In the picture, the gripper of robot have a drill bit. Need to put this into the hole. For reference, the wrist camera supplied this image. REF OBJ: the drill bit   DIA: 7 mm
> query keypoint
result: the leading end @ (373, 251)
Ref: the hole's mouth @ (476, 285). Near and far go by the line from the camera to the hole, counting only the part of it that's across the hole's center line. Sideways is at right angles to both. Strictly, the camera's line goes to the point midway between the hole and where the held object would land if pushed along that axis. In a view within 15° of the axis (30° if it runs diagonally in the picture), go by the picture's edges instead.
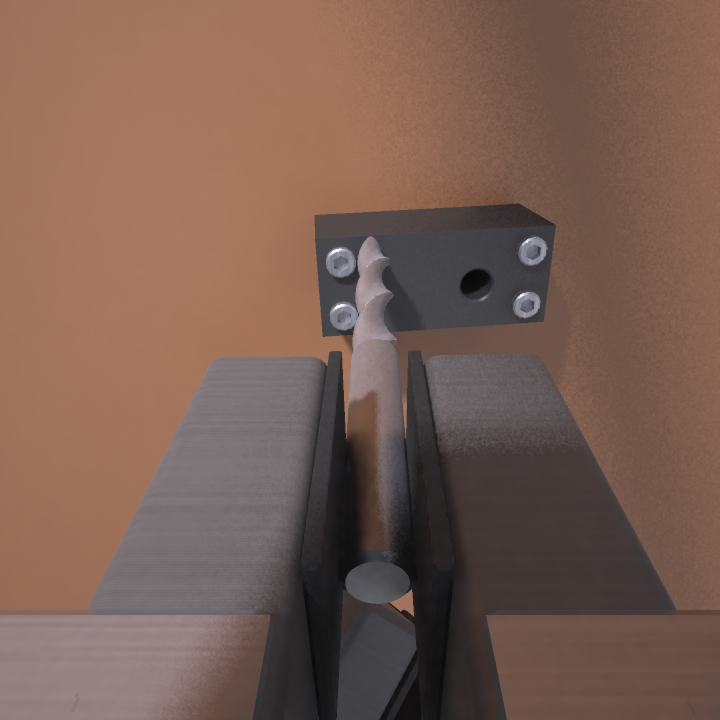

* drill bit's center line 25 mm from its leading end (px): (374, 296)
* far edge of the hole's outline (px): (483, 297)
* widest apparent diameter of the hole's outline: 33 px
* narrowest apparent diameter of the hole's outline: 28 px
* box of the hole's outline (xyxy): [461, 270, 492, 300]
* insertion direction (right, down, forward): [-0.08, -0.46, 0.89]
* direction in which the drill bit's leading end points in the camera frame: [0.02, -0.51, 0.86]
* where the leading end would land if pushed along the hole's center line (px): (372, 247)
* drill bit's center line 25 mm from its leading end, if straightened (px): (387, 288)
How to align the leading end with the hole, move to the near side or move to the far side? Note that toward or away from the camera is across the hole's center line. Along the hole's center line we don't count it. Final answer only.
far side
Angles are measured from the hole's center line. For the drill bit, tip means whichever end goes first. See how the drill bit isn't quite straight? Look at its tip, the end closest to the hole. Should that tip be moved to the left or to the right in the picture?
Left
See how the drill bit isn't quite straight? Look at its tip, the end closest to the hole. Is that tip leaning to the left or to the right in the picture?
Right
